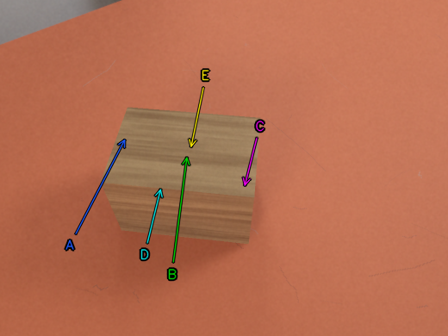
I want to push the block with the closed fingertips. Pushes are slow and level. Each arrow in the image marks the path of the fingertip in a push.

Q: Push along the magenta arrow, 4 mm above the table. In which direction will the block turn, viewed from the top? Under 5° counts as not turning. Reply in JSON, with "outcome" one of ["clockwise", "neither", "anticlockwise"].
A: {"outcome": "clockwise"}
